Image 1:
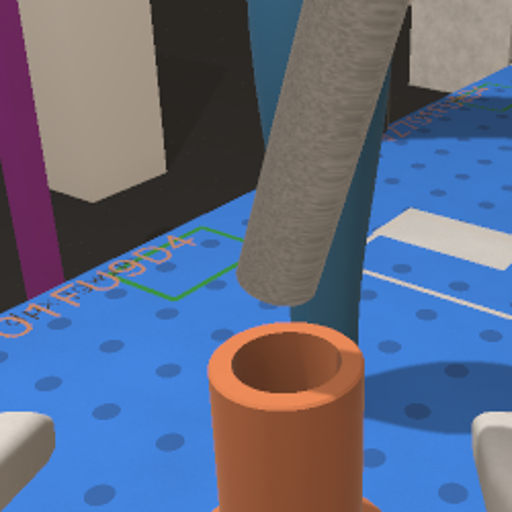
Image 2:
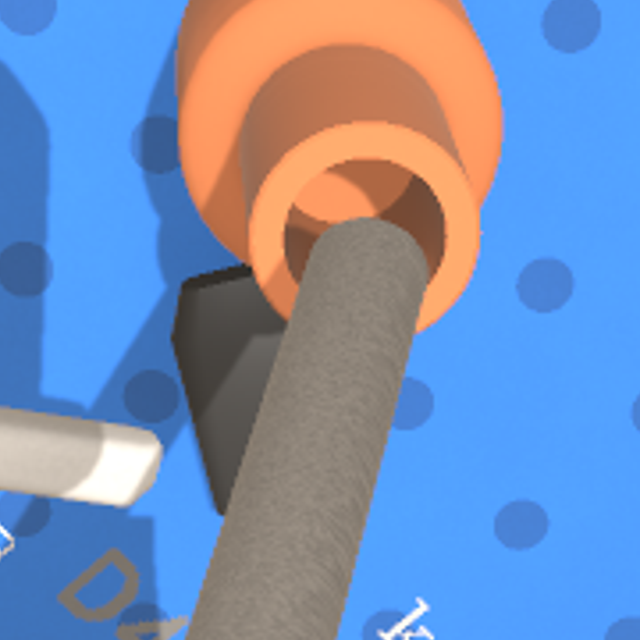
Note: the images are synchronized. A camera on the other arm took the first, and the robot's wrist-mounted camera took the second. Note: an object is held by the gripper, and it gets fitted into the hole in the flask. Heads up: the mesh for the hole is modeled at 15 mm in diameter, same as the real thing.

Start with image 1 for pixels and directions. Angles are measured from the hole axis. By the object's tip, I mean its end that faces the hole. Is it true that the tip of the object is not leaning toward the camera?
Yes

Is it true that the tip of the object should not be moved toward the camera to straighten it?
No

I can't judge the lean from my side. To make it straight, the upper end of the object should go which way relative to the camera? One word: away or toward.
away

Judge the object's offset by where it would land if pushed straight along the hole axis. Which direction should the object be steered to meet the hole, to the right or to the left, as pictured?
It should be steered to the right.

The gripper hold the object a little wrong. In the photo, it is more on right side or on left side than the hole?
Left side

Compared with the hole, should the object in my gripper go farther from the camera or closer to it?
It should go farther from the camera.

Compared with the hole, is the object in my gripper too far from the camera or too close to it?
It's too close to the camera.

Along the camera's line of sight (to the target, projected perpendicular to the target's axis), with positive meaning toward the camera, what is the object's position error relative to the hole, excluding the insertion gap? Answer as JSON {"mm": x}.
{"mm": 0.8}

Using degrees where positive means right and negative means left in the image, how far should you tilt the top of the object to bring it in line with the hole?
-14°

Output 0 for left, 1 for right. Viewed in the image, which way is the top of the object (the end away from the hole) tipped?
1

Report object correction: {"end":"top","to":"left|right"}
{"end":"top","to":"left"}
